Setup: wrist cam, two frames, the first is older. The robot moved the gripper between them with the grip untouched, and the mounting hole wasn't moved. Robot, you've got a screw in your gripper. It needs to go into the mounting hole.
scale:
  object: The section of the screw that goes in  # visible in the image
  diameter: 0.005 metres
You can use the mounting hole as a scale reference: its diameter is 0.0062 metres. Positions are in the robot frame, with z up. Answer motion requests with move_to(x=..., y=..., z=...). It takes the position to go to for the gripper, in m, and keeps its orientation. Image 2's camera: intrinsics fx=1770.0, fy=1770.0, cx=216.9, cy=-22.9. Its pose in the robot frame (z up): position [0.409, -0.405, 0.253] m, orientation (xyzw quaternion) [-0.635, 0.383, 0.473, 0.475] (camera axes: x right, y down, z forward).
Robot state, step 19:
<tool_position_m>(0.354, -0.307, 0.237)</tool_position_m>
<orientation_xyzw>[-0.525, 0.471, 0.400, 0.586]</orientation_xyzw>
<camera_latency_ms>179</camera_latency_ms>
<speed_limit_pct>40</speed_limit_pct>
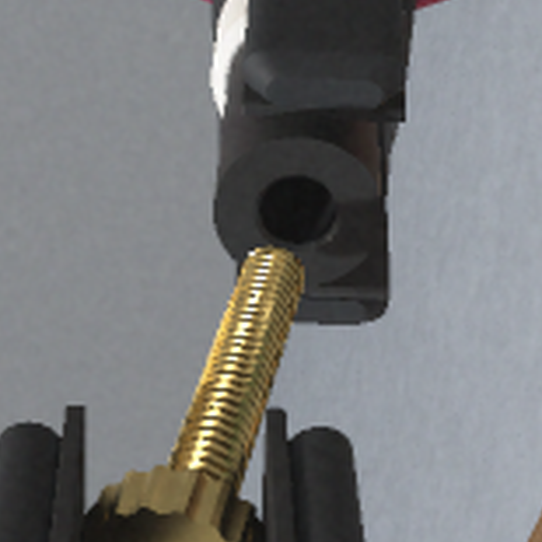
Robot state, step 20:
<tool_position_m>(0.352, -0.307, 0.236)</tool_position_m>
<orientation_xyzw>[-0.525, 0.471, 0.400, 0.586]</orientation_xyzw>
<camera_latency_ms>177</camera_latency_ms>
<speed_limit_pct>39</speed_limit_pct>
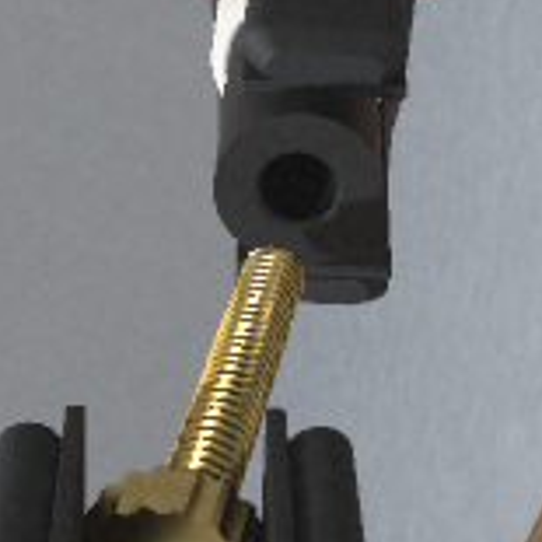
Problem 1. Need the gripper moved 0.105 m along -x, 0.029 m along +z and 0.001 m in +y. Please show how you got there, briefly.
Now at (0.352, -0.307, 0.236)
Move by (-0.105, 0.001, 0.029)
x: 0.352 - 0.105 = 0.247
y: -0.307 + 0.001 = -0.306
z: 0.236 + 0.029 = 0.265
Answer: move_to(x=0.247, y=-0.306, z=0.265)

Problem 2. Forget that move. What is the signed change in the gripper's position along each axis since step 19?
(-0.002, 0.000, -0.001)

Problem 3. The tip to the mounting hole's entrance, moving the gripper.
move_to(x=0.357, y=-0.303, z=0.235)
